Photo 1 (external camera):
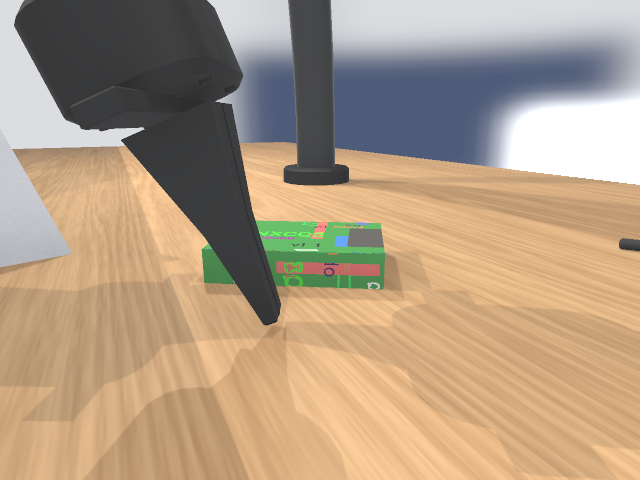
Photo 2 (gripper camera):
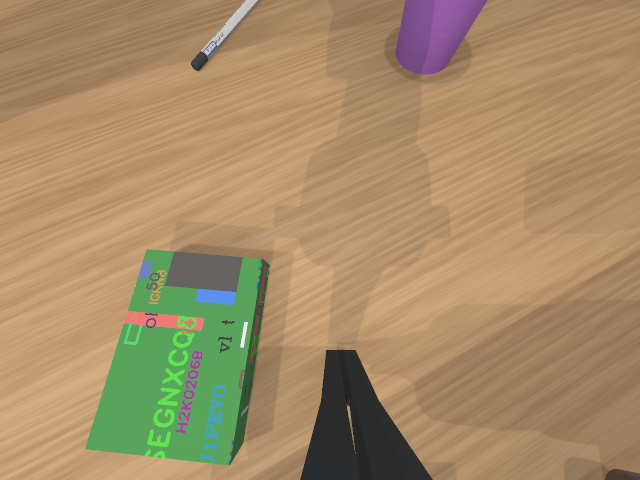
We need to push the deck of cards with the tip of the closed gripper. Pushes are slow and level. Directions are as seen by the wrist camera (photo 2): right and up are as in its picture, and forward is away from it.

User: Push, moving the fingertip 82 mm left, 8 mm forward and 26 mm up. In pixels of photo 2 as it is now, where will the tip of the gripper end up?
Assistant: [196, 301]

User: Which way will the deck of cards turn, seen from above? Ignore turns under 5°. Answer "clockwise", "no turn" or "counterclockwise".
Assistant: counterclockwise
